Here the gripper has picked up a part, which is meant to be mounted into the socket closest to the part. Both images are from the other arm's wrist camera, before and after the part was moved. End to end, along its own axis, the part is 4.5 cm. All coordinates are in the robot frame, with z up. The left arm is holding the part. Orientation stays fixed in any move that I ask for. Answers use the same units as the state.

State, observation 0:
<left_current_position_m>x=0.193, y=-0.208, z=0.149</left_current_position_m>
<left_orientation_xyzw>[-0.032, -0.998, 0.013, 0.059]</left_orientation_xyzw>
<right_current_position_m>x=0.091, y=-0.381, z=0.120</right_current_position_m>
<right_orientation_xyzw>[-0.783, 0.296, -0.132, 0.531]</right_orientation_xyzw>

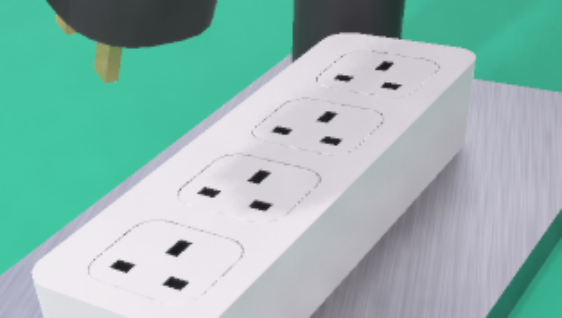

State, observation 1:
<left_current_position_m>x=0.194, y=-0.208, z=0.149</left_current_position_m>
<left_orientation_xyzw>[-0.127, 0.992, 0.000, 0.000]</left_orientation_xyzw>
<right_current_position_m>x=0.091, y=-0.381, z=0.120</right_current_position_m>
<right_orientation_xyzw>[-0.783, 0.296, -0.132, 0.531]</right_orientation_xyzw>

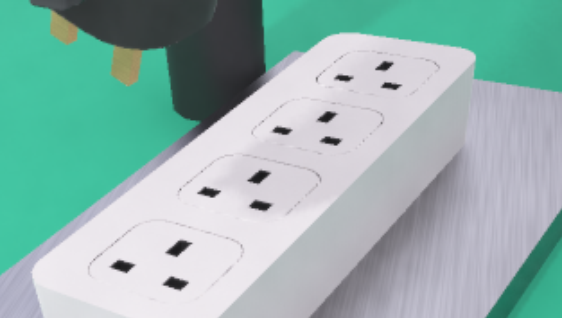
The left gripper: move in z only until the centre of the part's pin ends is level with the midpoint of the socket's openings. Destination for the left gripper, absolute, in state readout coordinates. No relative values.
x=0.194, y=-0.208, z=0.080
